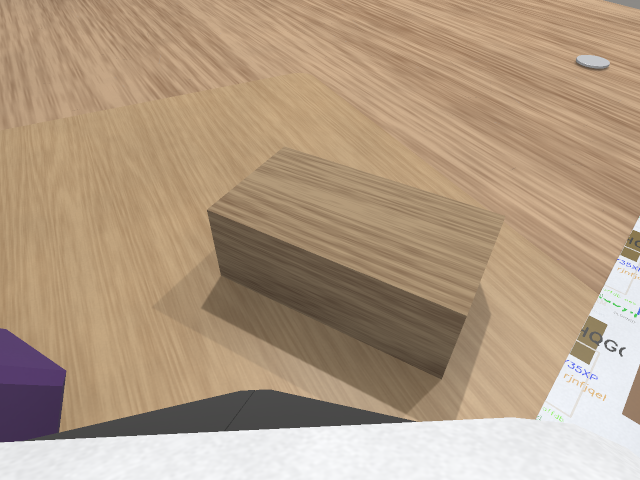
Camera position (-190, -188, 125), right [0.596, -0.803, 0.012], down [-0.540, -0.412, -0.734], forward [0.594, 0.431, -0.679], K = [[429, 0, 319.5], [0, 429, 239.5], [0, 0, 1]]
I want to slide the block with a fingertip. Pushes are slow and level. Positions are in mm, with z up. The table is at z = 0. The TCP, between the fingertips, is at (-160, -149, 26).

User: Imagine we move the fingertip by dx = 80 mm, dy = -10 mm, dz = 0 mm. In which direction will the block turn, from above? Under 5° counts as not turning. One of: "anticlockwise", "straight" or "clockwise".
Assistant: anticlockwise
